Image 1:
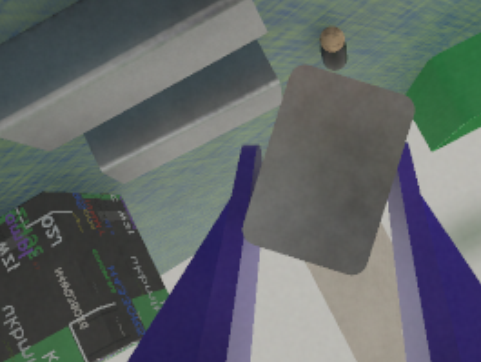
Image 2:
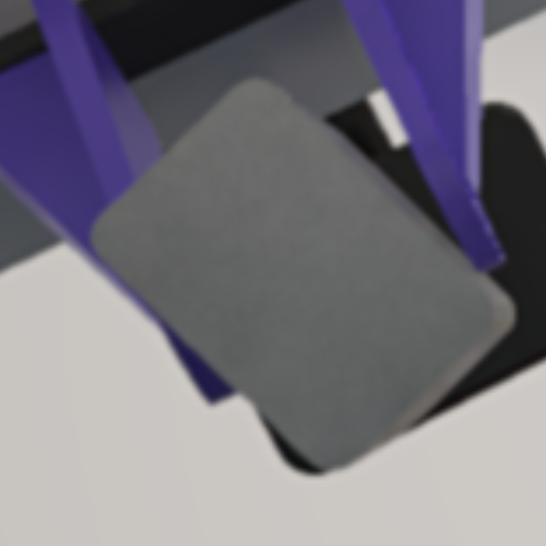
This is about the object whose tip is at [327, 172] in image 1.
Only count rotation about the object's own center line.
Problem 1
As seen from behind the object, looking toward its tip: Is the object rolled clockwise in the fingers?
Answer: yes

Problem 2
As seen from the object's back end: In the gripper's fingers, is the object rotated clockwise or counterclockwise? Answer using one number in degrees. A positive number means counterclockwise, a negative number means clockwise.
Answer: -18

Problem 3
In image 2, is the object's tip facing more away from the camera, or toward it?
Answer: toward
